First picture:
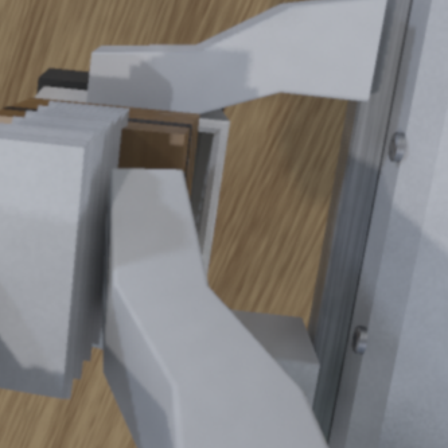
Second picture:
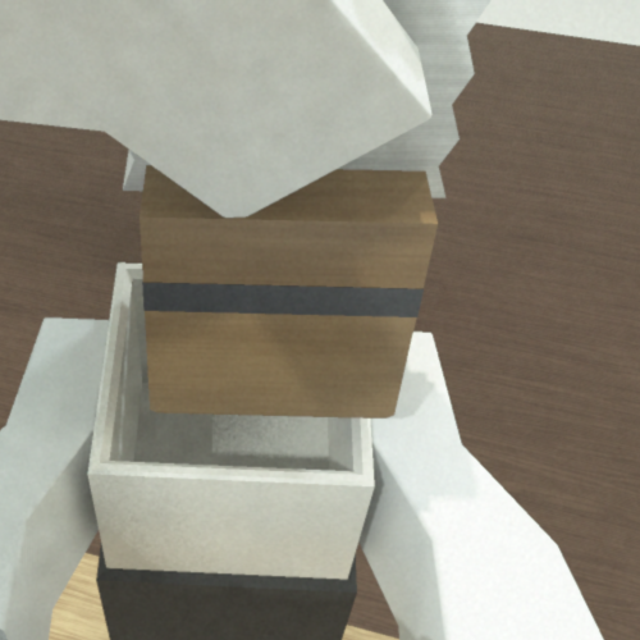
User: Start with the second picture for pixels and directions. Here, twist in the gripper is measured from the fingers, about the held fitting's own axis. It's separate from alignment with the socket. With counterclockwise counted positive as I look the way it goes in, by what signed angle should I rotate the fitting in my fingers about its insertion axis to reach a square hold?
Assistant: 3°

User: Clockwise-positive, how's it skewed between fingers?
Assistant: +3°

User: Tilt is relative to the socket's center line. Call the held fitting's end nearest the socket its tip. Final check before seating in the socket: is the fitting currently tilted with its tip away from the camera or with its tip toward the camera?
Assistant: It is tilted with its tip 8° toward the camera.

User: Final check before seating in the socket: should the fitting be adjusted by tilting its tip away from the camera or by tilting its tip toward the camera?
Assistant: It should be adjusted by tilting its tip 8° away from the camera.

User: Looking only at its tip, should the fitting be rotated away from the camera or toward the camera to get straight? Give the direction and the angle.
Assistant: Away from the camera, 8°

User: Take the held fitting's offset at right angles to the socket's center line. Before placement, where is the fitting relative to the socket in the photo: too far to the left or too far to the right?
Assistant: It's too far to the right.

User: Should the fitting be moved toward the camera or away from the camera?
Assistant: toward the camera

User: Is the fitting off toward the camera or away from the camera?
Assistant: away from the camera

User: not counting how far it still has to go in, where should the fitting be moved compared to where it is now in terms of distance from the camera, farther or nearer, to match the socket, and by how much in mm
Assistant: nearer, 2.3 mm
